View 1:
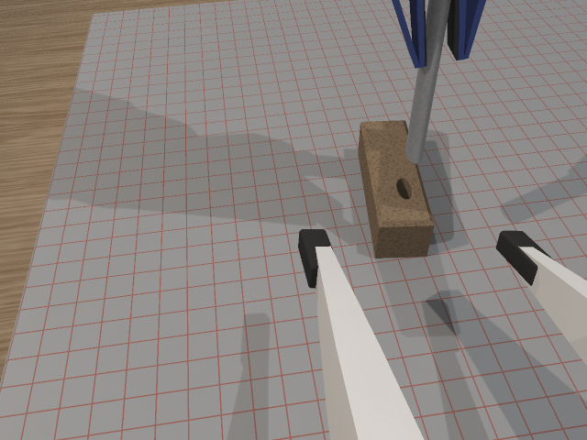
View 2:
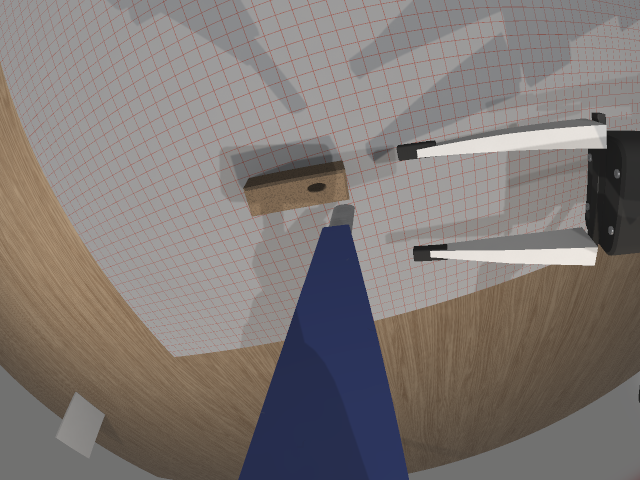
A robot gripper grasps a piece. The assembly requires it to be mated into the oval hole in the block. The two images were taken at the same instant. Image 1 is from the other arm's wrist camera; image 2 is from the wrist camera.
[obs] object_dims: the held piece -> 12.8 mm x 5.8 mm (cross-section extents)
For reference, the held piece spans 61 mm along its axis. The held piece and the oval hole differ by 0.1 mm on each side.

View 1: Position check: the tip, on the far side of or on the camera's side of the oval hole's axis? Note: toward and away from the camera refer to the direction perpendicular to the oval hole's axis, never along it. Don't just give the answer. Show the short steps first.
View 1: tip at [413, 156], oval hole at [404, 188]
View 2: tip at [344, 208], oval hole at [316, 187]
Let g be the gap along the axis, d the offset away from view 1's camera, and s the offset to the right in view 1
s ≈ 1.2 mm
In view 1 it looks 12.0 mm out along the axis: 0.73 g + 0.68 d = 12.0
In view 2 it looks 15.7 mm across the axis (right is positive): -0.99 d + 0.12 s = 15.7
Solving: g = 31.1 mm, d = -15.7 mm
Final answer: Camera's side

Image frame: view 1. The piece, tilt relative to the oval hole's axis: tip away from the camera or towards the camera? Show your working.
Tip at [413, 156]
50 mm back along its center line: [436, 19]
If it were straight, that would be at [435, 30]
The difference has a component of 13.2 px away from the camera
At about 1.54 px/mm, that's 13.2 / 1.54 = 8.6 mm
Its tail end leans asin(8.6 / 50) = 10° that way, so its tip points towards the camera
Final answer: Towards
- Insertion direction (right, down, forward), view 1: [0.03, 0.68, 0.73]
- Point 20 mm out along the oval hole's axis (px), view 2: [317, 199]
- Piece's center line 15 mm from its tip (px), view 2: [341, 219]
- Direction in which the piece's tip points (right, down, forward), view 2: [0.15, -0.52, 0.84]
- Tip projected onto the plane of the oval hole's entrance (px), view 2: [340, 188]
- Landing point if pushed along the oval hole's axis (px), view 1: [403, 214]

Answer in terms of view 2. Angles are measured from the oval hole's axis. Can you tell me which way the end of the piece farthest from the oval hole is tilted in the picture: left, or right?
Left

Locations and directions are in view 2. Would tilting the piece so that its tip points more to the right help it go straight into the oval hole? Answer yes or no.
no
